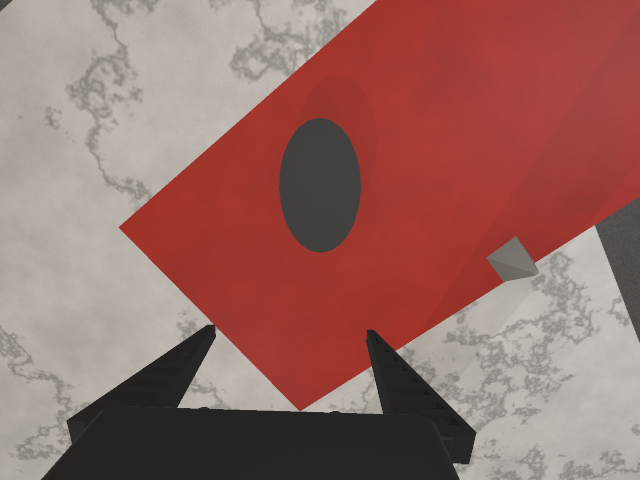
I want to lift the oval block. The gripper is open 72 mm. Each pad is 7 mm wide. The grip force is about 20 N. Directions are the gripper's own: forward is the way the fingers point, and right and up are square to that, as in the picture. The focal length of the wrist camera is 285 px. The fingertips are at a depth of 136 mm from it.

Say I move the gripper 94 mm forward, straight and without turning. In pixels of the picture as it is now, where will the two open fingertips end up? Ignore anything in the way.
(257, 263) and (347, 266)

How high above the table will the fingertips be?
18 mm

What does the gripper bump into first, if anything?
Nothing
